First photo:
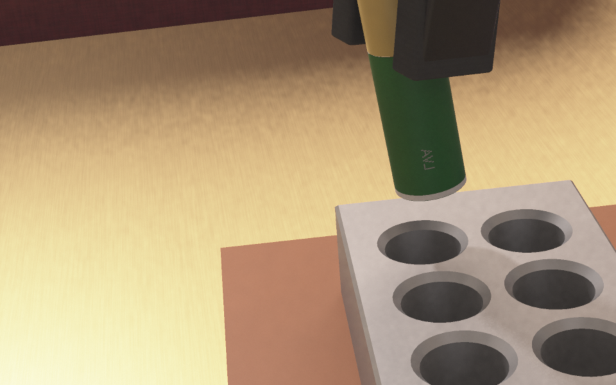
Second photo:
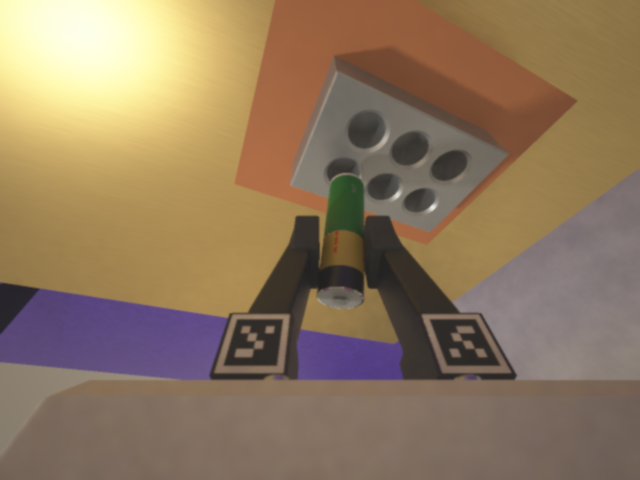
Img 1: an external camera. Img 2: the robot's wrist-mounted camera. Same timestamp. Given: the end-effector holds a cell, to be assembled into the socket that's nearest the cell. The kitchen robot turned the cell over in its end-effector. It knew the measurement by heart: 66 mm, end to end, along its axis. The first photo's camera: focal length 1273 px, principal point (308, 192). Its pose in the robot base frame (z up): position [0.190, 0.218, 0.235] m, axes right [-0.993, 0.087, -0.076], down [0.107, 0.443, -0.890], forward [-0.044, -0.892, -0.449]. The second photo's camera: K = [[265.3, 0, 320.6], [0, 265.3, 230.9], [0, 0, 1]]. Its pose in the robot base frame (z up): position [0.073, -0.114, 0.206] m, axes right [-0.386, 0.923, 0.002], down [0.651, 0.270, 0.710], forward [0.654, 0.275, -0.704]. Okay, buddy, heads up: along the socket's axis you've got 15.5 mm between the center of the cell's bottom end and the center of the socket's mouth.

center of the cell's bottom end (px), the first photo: (431, 186)
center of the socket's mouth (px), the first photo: (422, 241)
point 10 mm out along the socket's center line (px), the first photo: (421, 207)
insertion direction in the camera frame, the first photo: [0.08, 0.89, 0.45]
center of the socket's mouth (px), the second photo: (343, 174)
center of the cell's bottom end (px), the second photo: (346, 186)
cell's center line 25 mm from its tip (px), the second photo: (344, 221)
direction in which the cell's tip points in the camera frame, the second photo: [0.10, -0.77, 0.63]
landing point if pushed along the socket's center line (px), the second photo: (345, 170)
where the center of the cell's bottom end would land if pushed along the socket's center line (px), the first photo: (433, 239)
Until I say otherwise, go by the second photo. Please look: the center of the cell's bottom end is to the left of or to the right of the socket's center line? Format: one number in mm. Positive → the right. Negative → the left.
1
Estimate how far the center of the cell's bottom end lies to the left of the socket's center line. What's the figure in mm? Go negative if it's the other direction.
-1
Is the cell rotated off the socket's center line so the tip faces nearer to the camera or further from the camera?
nearer
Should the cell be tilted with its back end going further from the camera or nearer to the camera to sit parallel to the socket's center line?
nearer
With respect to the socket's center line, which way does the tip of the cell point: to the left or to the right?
right
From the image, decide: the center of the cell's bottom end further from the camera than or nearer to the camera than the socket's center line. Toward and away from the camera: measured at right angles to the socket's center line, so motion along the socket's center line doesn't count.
nearer
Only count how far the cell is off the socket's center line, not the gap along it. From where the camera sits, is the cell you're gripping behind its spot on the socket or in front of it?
In front
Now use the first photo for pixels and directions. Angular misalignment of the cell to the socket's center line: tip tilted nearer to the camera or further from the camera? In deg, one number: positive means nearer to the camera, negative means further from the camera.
2
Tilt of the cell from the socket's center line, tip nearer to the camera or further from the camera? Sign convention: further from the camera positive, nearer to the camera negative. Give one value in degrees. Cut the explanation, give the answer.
-2
